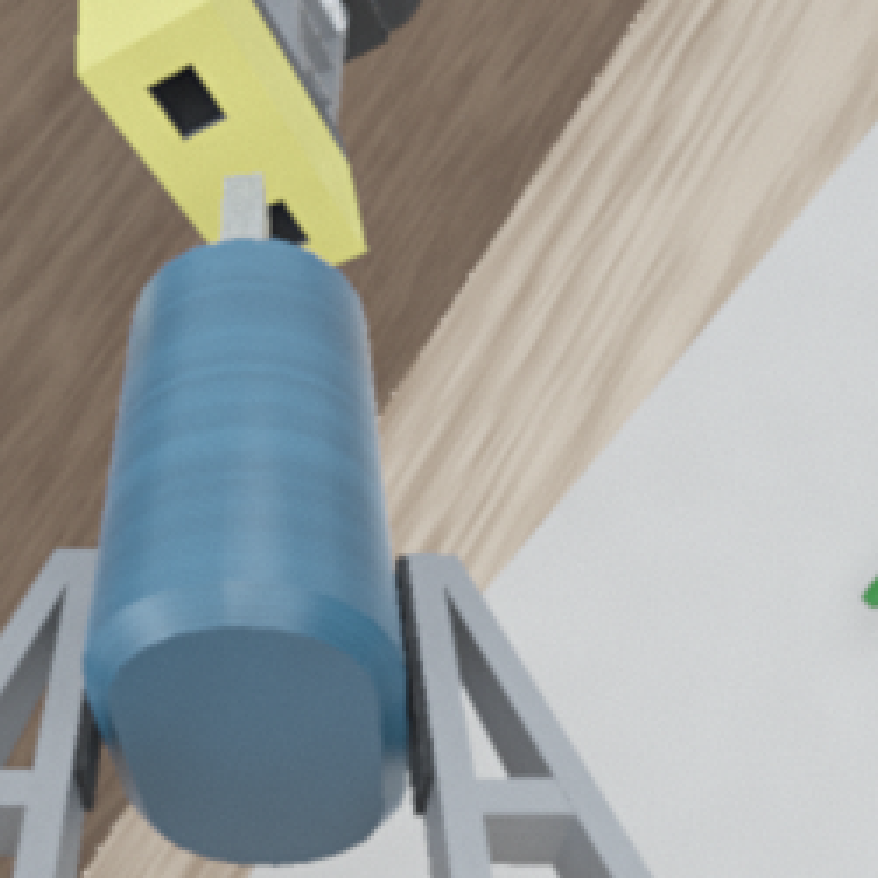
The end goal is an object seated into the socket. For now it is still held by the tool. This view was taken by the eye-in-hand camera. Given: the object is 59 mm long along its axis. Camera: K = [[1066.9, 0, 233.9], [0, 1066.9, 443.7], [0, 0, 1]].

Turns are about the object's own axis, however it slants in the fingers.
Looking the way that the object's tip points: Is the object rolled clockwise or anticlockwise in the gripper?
Anticlockwise
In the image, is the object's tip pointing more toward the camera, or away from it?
Away
